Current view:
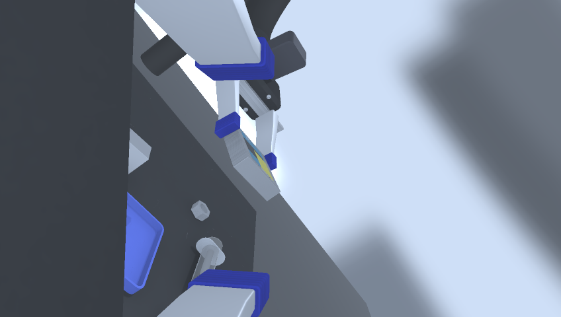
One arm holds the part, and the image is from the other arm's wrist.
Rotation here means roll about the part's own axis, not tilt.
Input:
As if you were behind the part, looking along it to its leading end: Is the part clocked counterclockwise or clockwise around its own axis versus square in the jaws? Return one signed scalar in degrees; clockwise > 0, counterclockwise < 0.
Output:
-1.9

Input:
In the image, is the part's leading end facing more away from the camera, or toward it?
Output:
toward

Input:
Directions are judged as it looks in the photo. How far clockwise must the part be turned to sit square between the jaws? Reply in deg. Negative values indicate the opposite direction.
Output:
-1.9
